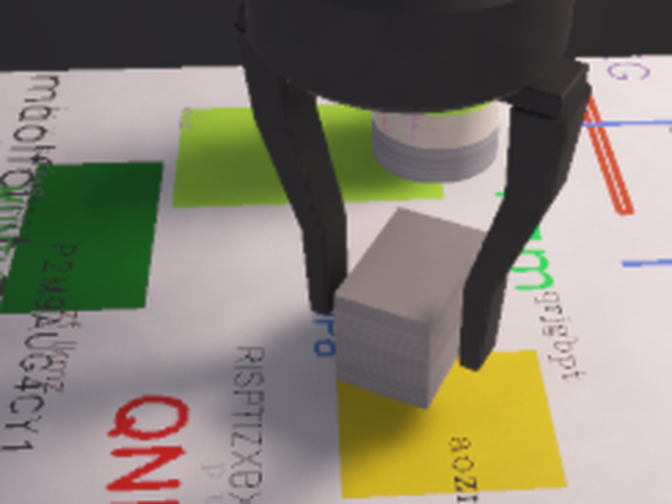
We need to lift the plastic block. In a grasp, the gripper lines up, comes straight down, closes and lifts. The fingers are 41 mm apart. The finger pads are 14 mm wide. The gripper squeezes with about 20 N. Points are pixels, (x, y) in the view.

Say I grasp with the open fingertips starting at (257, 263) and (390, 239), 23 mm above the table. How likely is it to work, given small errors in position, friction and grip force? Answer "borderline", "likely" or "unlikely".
unlikely
